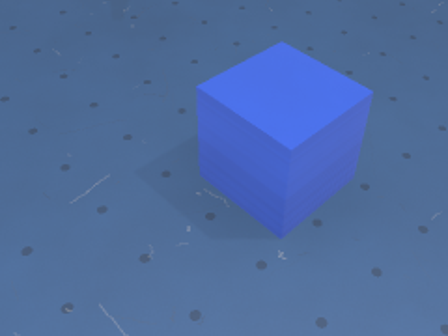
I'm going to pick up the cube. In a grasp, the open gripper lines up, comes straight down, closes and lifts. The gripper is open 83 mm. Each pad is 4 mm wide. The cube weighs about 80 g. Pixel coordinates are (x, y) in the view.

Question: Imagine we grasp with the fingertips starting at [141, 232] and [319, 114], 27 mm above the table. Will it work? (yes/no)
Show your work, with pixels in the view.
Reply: Way in: a finger hits the cube at [321, 76].
Answer: no
